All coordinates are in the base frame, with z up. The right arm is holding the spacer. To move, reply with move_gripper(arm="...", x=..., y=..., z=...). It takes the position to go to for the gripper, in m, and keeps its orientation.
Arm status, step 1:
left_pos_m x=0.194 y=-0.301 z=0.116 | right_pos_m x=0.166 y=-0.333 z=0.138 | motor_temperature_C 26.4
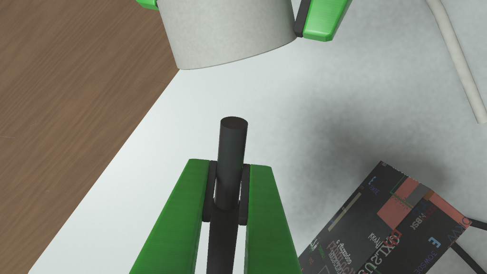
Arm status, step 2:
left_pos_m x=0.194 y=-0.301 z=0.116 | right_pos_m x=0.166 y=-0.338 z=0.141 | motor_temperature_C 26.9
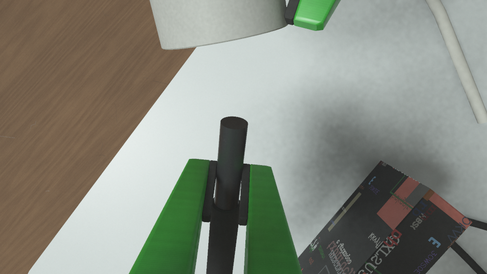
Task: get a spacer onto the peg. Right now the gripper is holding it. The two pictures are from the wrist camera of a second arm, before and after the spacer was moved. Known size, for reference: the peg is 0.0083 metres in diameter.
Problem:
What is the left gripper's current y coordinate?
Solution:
-0.301
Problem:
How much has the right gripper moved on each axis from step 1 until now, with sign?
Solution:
x=0.000 y=-0.005 z=0.003
